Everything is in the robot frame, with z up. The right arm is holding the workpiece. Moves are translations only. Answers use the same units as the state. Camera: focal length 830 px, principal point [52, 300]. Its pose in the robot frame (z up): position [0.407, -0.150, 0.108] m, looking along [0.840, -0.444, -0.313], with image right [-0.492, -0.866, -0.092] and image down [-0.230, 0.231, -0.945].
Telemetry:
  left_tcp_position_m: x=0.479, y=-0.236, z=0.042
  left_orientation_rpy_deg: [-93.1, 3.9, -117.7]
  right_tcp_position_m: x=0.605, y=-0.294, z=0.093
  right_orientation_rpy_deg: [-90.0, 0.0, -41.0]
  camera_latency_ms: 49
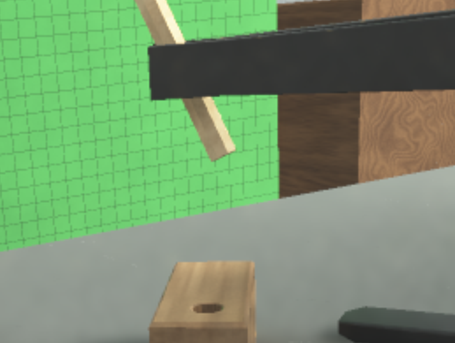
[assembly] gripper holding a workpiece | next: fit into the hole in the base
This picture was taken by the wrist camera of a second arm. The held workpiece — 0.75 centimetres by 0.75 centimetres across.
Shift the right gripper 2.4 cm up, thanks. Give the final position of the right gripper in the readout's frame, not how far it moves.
x=0.605, y=-0.294, z=0.117
